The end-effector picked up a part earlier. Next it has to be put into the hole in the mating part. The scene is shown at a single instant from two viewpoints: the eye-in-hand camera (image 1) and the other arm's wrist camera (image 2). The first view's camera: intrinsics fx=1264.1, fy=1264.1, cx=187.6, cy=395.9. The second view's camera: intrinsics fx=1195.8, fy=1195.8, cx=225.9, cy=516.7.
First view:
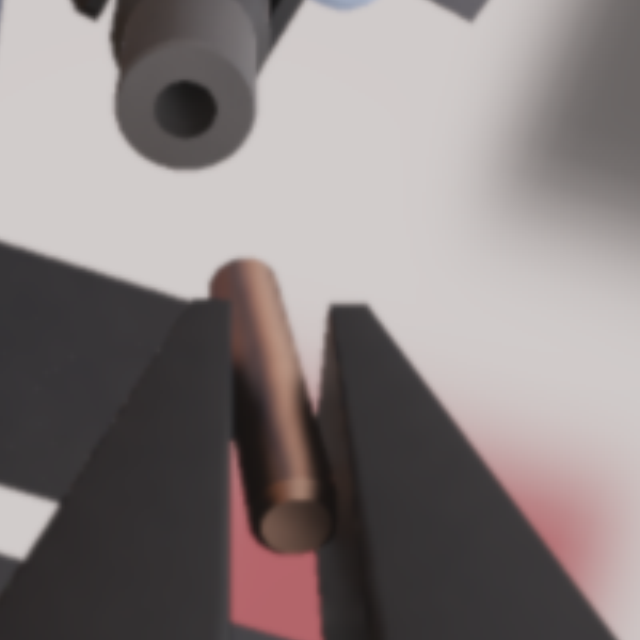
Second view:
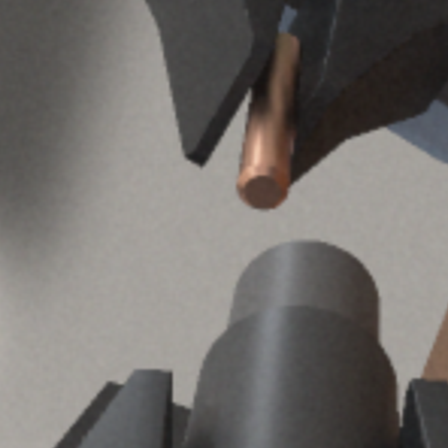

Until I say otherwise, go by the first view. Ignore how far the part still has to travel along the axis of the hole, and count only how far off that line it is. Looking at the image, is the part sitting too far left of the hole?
No

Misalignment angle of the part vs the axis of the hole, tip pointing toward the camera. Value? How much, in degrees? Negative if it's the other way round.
-8.2

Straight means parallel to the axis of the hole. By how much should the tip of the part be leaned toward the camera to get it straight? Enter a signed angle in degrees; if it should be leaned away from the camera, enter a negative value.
8.2°

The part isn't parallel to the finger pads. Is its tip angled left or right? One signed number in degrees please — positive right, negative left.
-5.2

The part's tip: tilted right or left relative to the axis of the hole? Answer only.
left

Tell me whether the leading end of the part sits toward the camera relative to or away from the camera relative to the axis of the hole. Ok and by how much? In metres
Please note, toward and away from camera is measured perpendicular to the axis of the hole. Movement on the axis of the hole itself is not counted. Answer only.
away, 0.0027 m

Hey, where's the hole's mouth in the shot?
x=185, y=109

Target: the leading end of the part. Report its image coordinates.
x=242, y=285

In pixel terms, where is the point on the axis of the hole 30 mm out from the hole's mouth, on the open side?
x=174, y=294

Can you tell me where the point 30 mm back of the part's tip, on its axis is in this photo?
x=292, y=508

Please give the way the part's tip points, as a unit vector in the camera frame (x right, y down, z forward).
[-0.07, -0.53, 0.85]

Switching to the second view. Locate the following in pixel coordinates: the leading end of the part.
x=262, y=191

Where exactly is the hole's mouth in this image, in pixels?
x=306, y=305

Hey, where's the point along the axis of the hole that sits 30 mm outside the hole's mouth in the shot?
x=319, y=176

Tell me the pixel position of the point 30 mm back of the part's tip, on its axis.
x=279, y=57

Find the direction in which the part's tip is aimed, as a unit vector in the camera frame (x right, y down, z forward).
[-0.09, 0.75, -0.66]

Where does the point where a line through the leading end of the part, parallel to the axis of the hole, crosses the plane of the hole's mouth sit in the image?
x=242, y=300

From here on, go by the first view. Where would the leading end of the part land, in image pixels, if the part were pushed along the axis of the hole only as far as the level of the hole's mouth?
x=240, y=137

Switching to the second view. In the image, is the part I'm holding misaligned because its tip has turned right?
Yes

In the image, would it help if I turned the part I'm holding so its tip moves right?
No

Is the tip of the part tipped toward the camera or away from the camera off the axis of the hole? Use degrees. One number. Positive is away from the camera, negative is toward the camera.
9.6

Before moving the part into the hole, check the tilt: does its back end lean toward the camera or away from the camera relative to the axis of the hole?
toward
